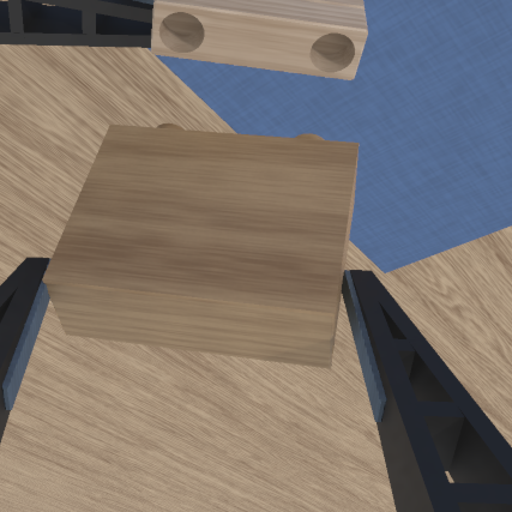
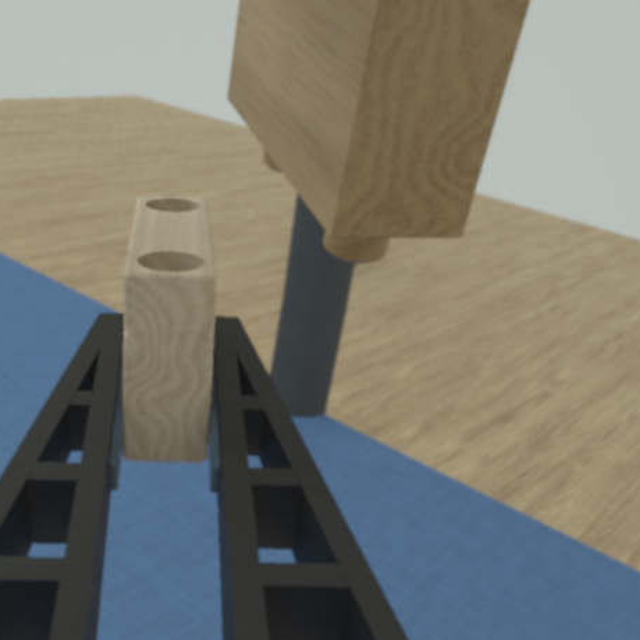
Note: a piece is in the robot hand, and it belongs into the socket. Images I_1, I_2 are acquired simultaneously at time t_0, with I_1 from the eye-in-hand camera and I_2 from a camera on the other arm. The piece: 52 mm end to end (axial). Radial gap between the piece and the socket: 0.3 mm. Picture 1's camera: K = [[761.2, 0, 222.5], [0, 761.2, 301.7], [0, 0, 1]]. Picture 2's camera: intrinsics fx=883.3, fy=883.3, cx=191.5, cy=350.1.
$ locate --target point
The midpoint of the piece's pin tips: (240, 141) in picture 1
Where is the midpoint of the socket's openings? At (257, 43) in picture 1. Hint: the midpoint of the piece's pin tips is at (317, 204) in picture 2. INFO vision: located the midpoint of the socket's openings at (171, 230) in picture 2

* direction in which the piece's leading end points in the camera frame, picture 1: [0.20, -0.79, 0.58]
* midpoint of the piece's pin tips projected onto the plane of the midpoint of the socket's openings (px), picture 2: (314, 235)
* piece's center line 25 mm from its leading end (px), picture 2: (349, 37)
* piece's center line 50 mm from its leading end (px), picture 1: (190, 317)
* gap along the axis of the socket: 5 mm
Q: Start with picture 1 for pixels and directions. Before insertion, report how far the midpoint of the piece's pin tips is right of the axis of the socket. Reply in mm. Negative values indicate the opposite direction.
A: -3
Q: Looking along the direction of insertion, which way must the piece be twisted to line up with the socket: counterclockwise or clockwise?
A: clockwise
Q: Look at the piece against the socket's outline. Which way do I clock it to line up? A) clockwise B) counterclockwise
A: A
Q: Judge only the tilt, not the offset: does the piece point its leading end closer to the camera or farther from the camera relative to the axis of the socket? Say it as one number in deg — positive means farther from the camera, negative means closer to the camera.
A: -2
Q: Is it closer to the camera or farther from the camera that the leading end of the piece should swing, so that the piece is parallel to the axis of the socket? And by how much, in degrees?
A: farther, 2°
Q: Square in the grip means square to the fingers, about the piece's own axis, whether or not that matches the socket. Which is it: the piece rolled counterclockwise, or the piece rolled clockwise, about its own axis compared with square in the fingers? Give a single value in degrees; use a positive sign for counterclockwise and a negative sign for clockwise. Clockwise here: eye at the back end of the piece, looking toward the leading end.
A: +7
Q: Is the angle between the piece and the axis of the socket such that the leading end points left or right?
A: right
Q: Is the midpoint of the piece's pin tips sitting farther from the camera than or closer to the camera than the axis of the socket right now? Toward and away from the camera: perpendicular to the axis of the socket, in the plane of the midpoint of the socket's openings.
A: farther
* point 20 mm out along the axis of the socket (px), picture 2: (175, 97)
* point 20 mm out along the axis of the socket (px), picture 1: (256, 102)
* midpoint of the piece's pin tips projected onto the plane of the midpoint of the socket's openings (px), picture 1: (240, 127)
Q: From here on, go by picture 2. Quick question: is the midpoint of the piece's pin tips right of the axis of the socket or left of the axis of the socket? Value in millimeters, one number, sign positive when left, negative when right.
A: -22
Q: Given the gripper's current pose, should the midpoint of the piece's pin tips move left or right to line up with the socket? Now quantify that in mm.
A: left, 22 mm
